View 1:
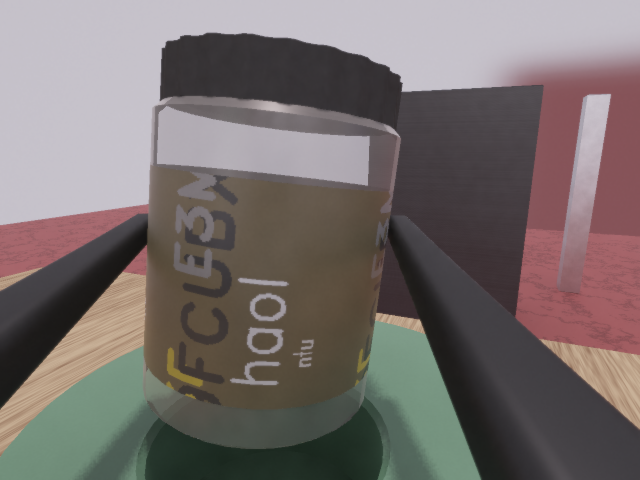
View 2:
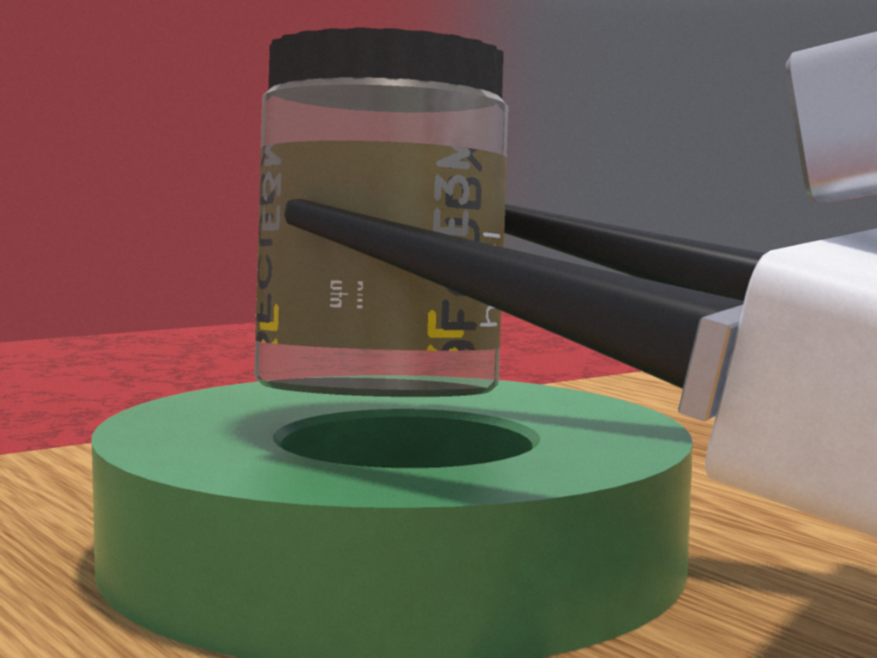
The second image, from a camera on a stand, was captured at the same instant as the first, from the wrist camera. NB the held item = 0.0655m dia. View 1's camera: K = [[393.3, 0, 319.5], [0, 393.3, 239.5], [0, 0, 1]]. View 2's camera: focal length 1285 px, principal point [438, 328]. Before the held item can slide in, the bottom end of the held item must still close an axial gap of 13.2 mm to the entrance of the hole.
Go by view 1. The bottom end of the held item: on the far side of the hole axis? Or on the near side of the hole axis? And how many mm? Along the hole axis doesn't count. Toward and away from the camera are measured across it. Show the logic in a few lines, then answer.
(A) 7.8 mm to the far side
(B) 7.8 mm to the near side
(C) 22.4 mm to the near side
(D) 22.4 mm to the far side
View 1: bottom at [258, 378], hole at [268, 432]
View 2: bottom at [376, 386], hole at [406, 435]
Let g be the gap along the axis, d the offset away from view 1's camera, and s the offset to the right in view 1
s ≈ -2.6 mm
In view 1 it looks 15.2 mm out along the axis: 0.79 g + 0.62 d + 0.01 s = 15.2
In view 2 it looks -8.2 mm across the axis (right is positive): -0.92 d + 0.4 s = -8.2
Solving: g = 13.2 mm, d = 7.8 mm
Answer: A

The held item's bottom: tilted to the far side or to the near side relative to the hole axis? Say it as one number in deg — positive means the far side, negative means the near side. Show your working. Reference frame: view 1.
If it were straight, the held item would be seen about 59° from end-on
It's seen about 60° from end-on
Its top leans 60 - 59 = 1° to the far side, so its bottom points to the near side
Answer: -1

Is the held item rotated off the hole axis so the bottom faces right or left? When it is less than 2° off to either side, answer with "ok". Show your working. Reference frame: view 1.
Bottom at [258, 378]
50 mm back along its center line: [272, 219]
If it were straight, that would be at [254, 219]
The difference has a component of 18.8 px right
At about 3.55 px/mm, that's 18.8 / 3.55 = 5.3 mm
Its top leans asin(5.3 / 50) = 6° that way, so its bottom points left
Answer: Left
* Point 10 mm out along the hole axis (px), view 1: [267, 402]
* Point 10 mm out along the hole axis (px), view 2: [407, 399]
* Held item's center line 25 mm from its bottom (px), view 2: [379, 293]
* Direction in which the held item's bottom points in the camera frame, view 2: [-0.03, 1.00, 0.03]
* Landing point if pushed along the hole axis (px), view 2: [376, 434]
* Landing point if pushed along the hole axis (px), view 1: [259, 416]
